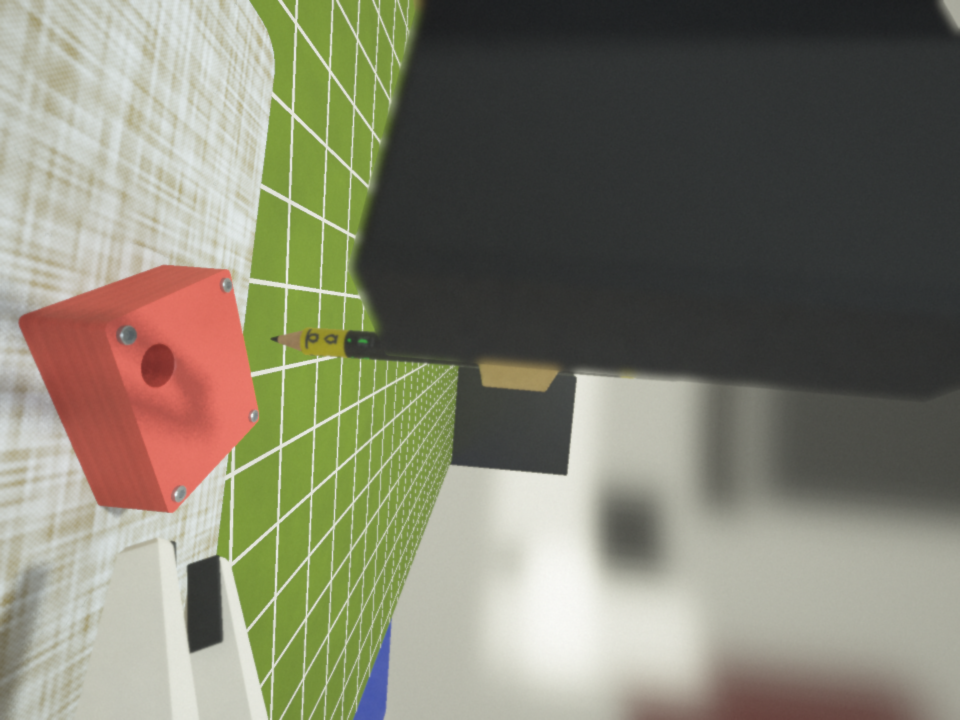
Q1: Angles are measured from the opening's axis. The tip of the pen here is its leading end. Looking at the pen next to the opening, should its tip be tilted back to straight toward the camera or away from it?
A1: Its tip should be tilted back toward the camera.
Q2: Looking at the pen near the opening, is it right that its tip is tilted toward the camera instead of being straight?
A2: No
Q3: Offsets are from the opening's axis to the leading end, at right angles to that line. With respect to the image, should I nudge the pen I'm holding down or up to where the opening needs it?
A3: down
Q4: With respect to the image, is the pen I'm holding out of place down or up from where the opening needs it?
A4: up
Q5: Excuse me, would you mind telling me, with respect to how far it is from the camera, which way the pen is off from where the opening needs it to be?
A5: Too near the camera
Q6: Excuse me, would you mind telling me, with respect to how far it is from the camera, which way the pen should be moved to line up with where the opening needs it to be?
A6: Farther from the camera
